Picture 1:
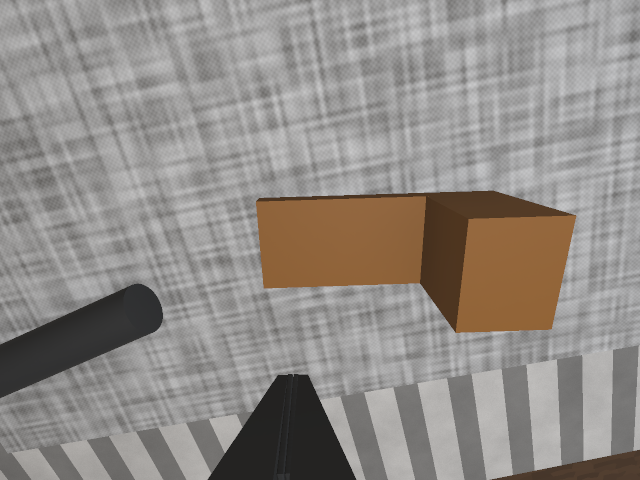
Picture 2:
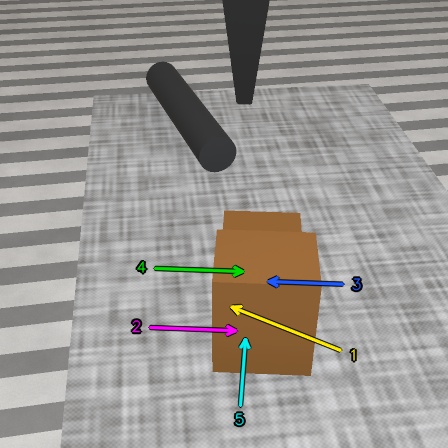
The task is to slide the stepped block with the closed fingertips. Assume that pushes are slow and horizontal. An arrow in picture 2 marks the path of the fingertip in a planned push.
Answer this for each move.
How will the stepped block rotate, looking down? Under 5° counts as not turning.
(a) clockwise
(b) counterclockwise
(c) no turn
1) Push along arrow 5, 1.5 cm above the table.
c
